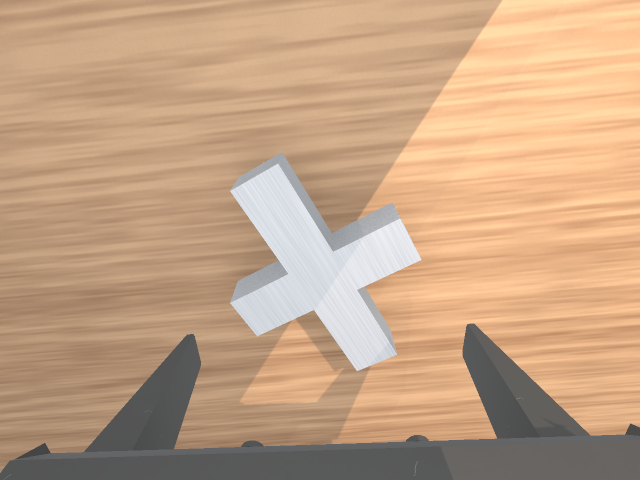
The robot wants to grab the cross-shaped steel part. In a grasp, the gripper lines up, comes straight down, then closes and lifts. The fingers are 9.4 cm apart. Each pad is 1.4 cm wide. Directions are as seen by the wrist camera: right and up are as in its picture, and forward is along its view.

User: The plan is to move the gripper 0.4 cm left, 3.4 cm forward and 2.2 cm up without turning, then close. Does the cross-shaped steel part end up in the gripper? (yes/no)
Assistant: yes
